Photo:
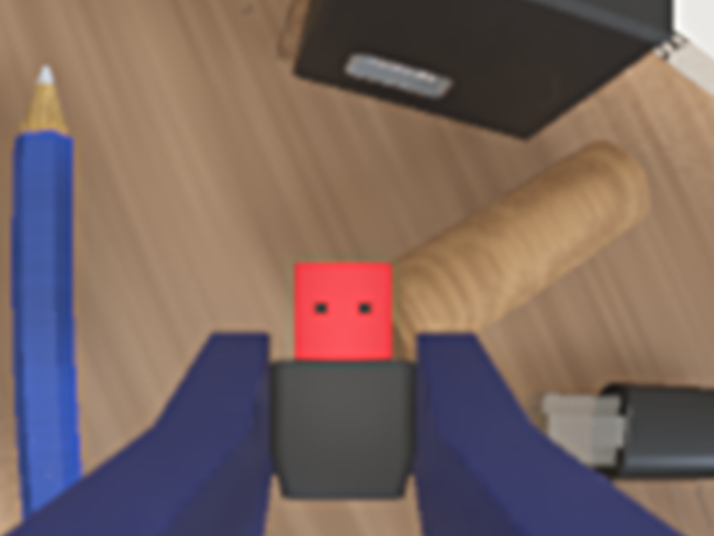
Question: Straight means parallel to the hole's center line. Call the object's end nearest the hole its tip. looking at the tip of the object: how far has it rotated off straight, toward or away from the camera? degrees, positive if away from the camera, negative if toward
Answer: -6°
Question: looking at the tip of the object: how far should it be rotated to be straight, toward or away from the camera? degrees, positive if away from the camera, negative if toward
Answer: +6°
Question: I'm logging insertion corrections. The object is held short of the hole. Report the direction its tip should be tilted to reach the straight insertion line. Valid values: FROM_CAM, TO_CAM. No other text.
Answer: FROM_CAM
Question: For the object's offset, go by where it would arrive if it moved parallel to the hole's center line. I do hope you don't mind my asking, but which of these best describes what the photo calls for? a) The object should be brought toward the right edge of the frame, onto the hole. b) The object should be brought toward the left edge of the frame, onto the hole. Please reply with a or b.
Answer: a
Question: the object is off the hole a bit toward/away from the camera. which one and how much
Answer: away, 3.0 mm
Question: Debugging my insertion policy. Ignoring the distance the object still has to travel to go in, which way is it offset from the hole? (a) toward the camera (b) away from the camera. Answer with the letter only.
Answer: b
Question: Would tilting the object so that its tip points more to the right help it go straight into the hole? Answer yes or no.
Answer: yes
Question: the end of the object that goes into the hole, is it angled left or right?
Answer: left
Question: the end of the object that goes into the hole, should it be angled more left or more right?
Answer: right
